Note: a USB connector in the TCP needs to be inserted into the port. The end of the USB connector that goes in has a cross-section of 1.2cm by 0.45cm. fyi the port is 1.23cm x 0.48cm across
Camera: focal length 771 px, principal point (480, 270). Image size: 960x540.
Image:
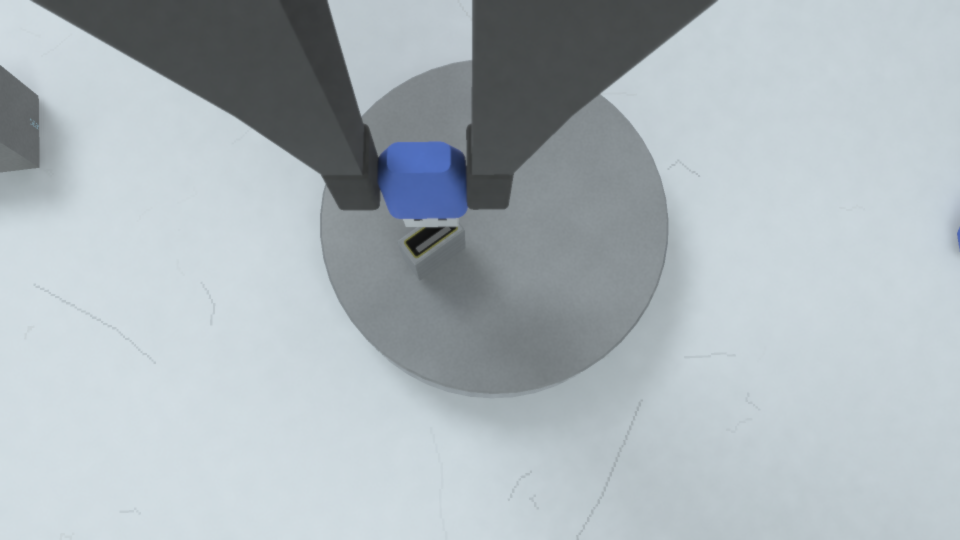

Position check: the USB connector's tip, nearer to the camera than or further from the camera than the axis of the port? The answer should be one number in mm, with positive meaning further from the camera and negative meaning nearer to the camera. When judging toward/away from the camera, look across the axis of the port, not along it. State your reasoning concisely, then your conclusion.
Bottom at (432, 217), port at (431, 235)
Gap along the axis ≈ 13.1 mm
Pushed straight in, it lands at (434, 233)
Its miss has a component of 1.4 px further from the camera
Scale that way ≈ 3.97 px/mm
Offset = 1.4 / 3.97 = 0.4 mm
Final answer: 0.4
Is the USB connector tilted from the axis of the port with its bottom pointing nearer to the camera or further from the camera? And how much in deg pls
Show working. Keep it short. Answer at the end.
Bottom at (432, 217)
30 mm back along its center line: (421, 167)
If it were straight, that would be at (424, 171)
The difference has a component of 4.7 px further from the camera
At about 5.02 px/mm, that's 4.7 / 5.02 = 0.9 mm
Its top leans asin(0.9 / 30) = 2° that way, so its bottom points nearer to the camera
Final answer: Nearer, 2°
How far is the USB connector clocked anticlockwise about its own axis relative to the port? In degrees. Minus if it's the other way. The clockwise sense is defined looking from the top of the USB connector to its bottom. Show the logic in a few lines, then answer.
Across its bottom, its midline runs from (405, 217) to (458, 217)
Matched to the port, that would run from (410, 232) to (453, 202)
So it's rolled about 36° clockwise
Final answer: -36
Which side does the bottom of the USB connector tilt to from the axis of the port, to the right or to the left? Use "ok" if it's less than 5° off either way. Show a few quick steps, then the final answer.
Bottom at (432, 217)
30 mm back along its center line: (421, 167)
If it were straight, that would be at (424, 171)
The difference has a component of 2.7 px to the left
At about 5.31 px/mm, that's 2.7 / 5.31 = 0.5 mm
Its top leans asin(0.5 / 30) = 1° that way, so its bottom points to the right
Final answer: ok
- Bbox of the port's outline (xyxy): [404, 213, 457, 257]
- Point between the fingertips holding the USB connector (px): (423, 185)
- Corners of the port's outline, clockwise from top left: (404, 242), (445, 213), (457, 228), (416, 257)
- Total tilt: 2°
